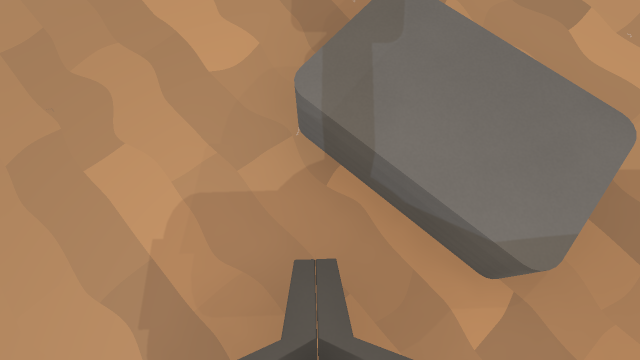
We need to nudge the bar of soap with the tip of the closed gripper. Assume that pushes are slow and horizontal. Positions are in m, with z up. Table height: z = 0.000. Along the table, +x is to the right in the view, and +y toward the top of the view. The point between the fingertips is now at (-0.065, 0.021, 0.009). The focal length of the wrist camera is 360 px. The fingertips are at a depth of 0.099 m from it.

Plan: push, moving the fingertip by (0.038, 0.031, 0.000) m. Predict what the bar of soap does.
It slides, and turns counterclockwise by about 15° (seen from above).

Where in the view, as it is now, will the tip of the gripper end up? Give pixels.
(439, 180)
